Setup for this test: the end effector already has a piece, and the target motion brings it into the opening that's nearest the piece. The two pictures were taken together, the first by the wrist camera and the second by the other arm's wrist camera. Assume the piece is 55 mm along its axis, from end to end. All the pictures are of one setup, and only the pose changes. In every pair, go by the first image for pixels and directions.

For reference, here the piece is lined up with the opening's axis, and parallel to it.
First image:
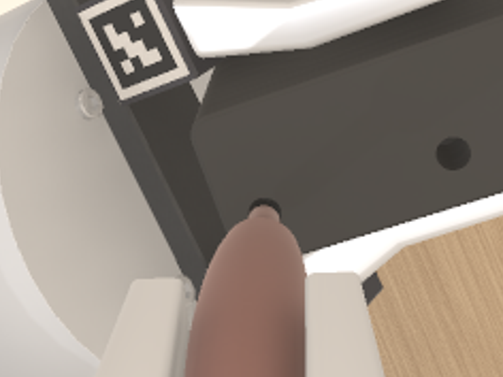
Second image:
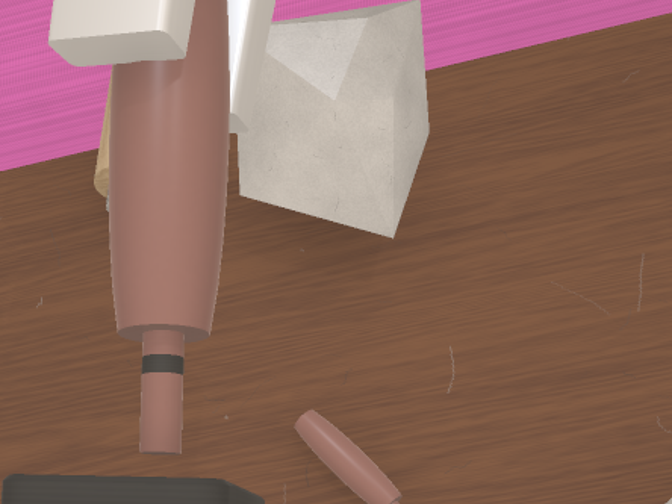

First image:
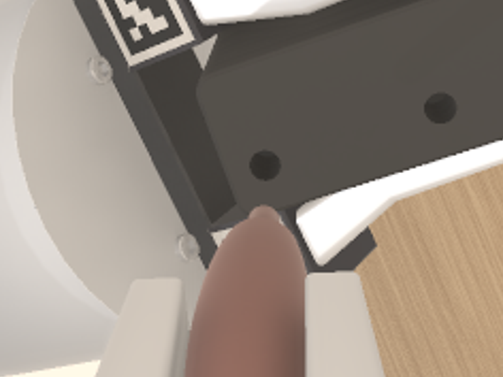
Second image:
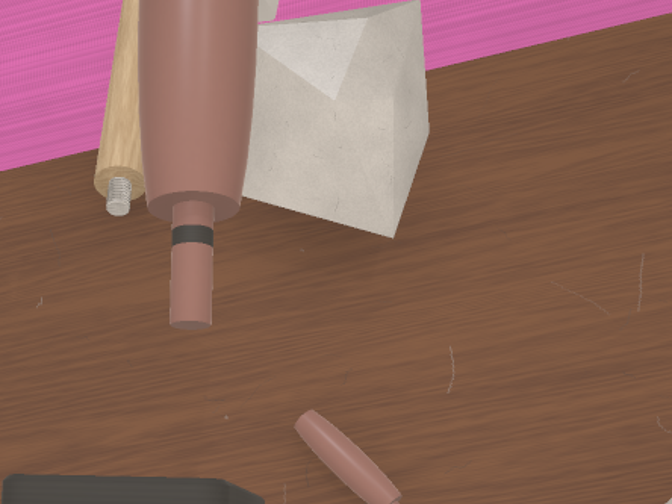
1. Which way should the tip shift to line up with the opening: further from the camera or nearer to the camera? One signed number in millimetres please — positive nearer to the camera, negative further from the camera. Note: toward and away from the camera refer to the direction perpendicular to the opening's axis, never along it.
+3
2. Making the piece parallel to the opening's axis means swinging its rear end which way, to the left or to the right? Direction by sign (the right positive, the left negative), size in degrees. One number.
0
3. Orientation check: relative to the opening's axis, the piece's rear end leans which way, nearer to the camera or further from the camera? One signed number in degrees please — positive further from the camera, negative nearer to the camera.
0
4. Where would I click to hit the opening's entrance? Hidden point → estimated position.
(265, 165)
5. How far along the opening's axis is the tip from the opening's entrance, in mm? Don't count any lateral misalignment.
15 mm

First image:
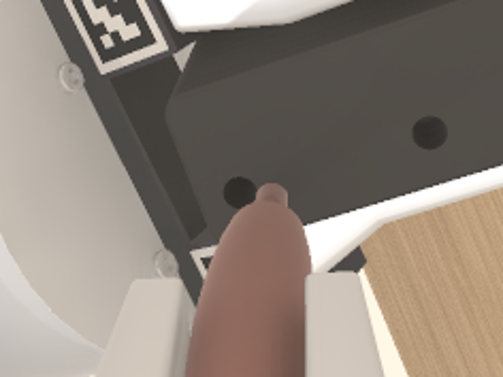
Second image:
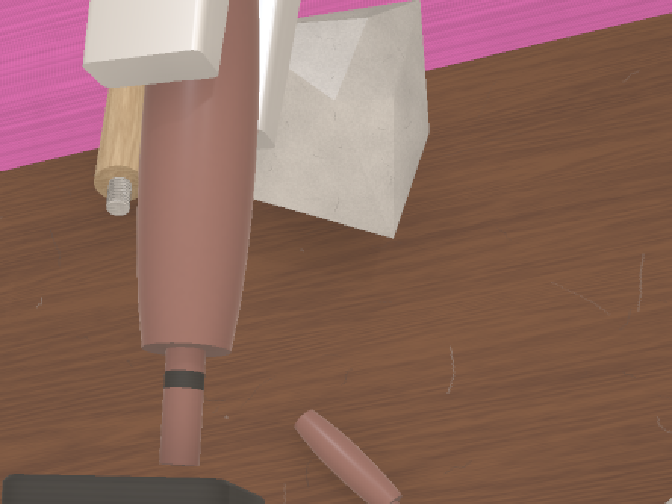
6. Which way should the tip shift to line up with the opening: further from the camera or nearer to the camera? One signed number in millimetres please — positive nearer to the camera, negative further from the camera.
-1
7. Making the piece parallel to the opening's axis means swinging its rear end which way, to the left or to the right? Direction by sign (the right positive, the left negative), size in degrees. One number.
0
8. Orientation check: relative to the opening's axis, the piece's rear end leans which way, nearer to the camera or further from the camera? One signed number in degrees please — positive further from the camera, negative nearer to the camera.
+3
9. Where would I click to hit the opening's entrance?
(240, 193)
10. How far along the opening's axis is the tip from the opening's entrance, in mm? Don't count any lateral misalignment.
2 mm

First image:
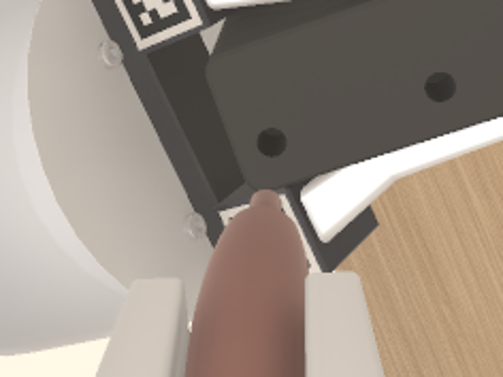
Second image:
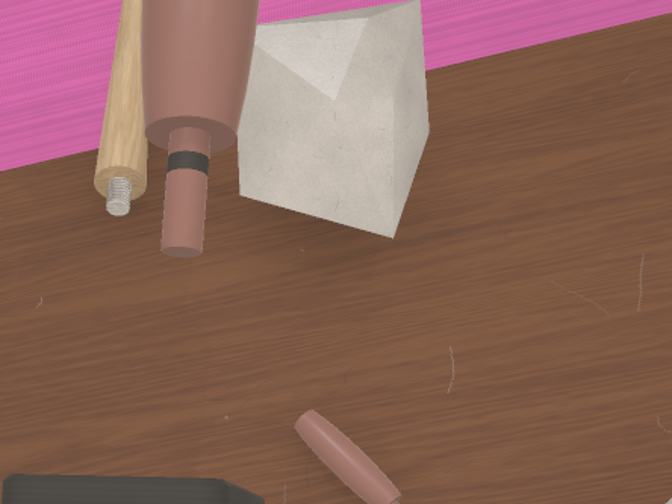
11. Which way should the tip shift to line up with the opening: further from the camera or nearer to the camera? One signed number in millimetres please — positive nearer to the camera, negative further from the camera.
+2
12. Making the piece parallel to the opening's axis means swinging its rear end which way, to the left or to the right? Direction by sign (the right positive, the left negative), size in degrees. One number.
0
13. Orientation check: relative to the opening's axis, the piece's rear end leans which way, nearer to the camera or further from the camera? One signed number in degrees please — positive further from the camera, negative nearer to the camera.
+3
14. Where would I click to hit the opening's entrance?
(271, 142)
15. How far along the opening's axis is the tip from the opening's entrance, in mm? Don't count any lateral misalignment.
22 mm
